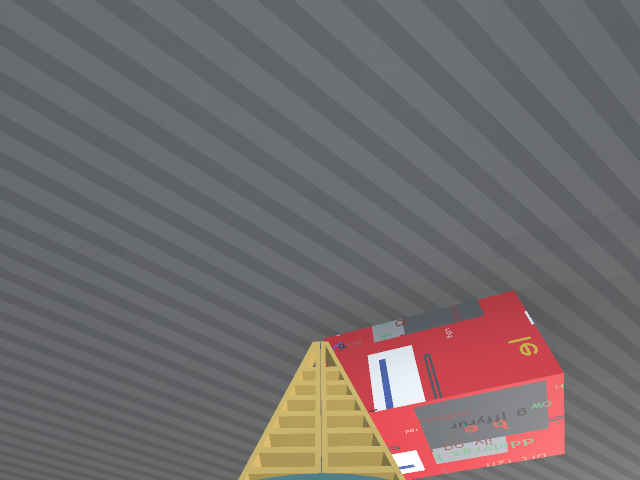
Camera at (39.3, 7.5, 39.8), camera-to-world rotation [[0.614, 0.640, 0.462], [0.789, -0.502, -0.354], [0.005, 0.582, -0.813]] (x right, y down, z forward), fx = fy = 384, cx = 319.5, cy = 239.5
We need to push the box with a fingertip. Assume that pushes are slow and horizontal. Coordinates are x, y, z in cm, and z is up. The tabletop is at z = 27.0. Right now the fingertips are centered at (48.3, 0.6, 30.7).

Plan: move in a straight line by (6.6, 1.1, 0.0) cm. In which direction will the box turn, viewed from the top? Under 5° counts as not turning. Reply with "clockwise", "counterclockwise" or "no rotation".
no rotation
